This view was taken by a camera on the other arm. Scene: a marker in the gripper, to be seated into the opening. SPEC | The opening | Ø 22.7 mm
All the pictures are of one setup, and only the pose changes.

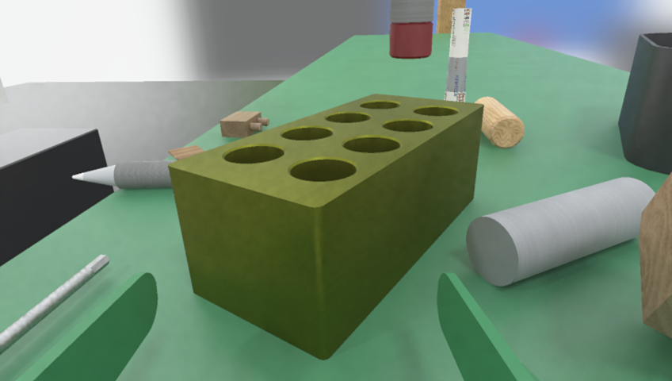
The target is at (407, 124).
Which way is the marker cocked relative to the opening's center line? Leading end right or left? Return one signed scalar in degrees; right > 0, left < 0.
0
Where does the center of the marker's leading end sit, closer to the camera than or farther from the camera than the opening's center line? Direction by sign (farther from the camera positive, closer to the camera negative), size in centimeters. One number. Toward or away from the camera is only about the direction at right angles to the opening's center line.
-0.19

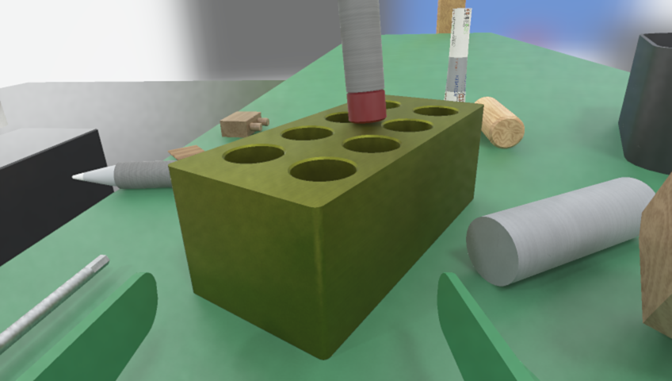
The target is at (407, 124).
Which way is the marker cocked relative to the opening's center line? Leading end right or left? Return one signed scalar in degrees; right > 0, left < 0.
5
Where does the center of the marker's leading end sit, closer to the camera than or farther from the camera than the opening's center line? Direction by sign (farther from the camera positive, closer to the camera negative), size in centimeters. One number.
0.30

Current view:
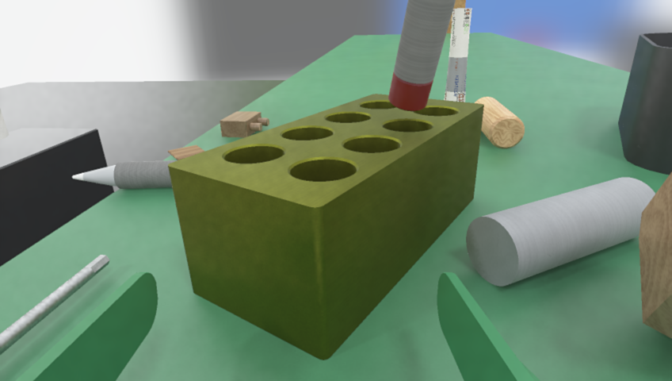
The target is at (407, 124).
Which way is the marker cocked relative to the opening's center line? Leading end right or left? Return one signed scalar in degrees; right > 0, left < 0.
-10
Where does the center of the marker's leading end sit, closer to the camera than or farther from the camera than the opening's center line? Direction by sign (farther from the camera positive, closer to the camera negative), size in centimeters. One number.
0.29

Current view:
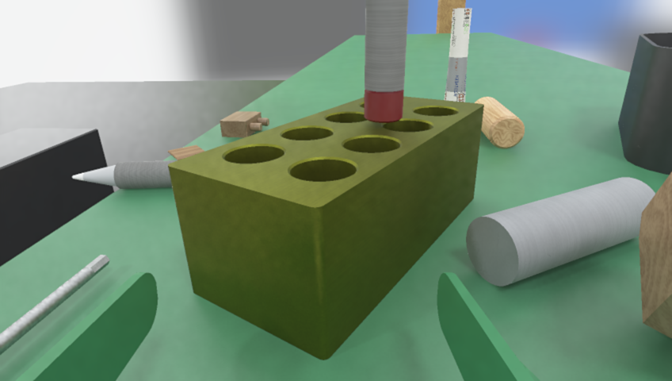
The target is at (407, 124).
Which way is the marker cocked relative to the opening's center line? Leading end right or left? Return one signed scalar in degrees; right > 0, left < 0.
-1
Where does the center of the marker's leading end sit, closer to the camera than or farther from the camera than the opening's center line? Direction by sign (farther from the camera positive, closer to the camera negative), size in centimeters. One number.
0.13

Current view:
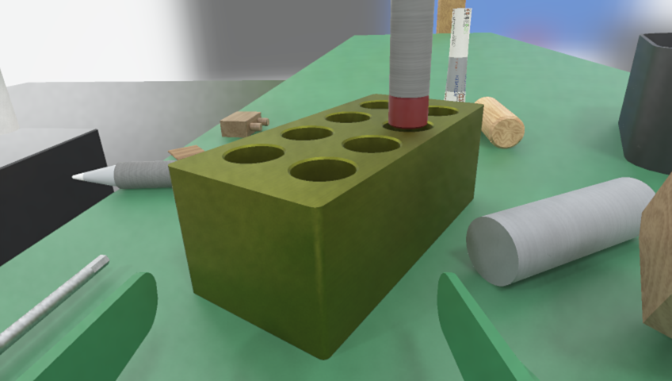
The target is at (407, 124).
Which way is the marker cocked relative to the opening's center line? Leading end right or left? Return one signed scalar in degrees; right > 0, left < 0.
0
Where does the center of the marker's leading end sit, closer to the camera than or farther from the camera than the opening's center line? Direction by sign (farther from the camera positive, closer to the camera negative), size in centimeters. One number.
0.00

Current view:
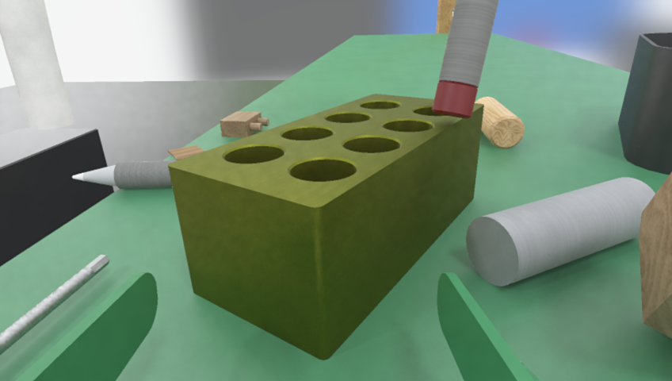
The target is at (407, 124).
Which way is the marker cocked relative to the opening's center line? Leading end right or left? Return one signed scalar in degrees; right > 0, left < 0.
-9

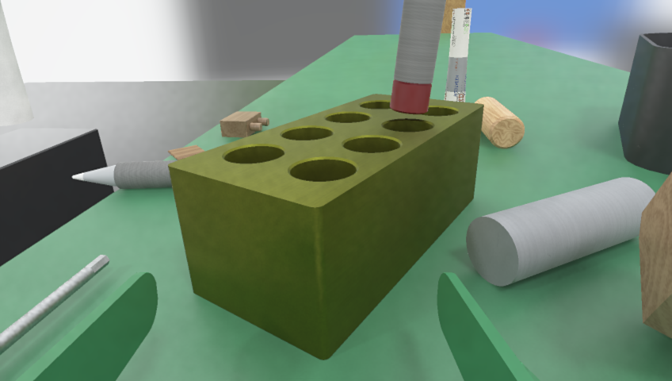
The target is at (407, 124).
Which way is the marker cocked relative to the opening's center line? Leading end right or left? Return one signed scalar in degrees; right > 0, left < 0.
-6
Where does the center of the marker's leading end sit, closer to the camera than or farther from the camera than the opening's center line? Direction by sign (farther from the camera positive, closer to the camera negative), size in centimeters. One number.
0.78

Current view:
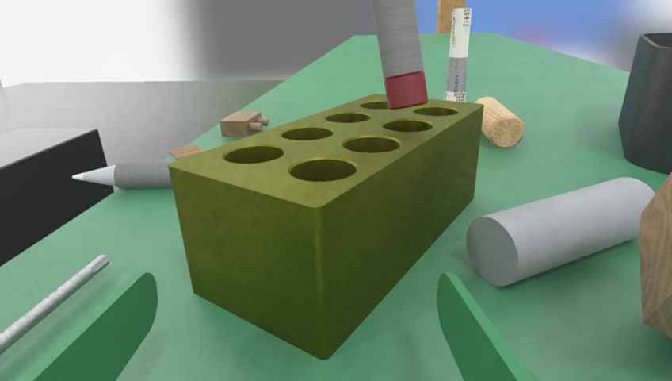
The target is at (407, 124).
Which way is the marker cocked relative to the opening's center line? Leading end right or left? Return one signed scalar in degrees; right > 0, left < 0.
11
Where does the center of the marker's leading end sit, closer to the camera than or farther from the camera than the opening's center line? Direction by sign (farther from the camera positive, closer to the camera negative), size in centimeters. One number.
-0.32
